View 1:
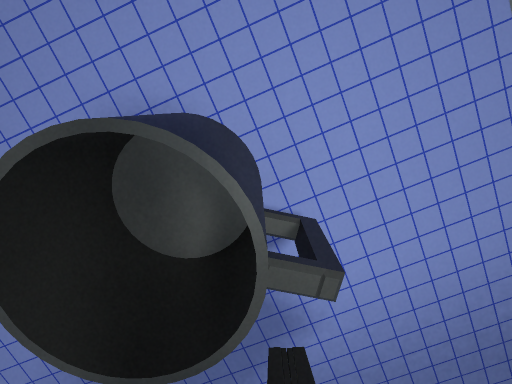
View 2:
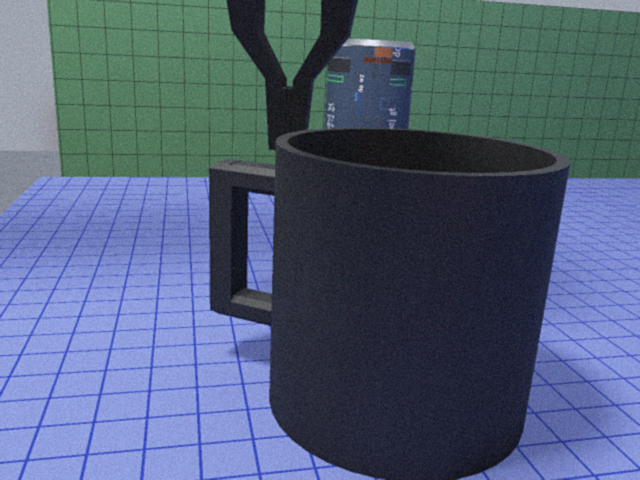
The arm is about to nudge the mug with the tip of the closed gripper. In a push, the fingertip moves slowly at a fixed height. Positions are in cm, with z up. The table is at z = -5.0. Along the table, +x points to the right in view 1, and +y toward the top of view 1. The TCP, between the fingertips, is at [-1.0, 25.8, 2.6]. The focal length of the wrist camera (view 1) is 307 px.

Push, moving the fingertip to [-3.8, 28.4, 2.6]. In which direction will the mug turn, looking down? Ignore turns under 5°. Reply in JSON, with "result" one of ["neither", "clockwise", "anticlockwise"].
{"result": "neither"}

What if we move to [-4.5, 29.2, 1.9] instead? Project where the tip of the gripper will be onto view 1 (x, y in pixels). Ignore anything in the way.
[186, 263]
